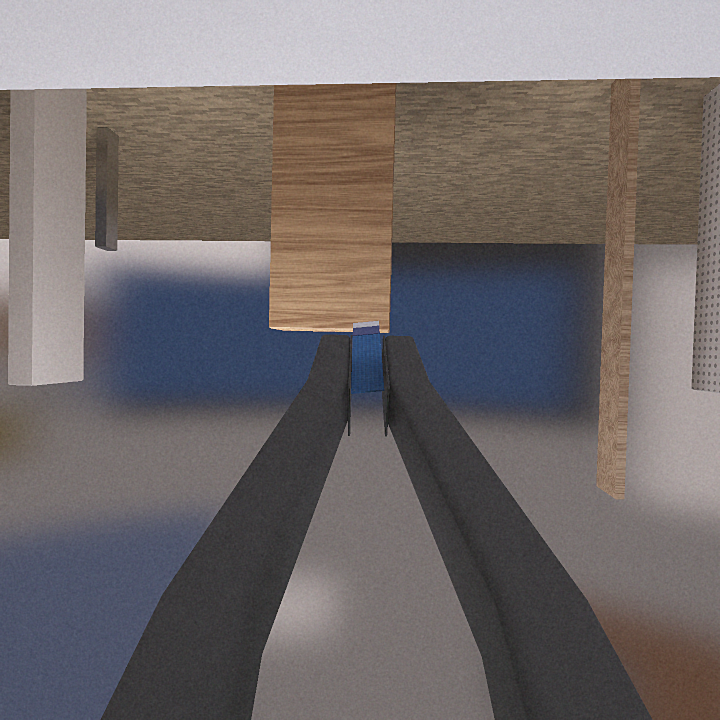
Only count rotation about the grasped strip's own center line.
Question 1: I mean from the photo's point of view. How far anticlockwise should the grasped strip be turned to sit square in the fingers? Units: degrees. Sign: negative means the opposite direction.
-7
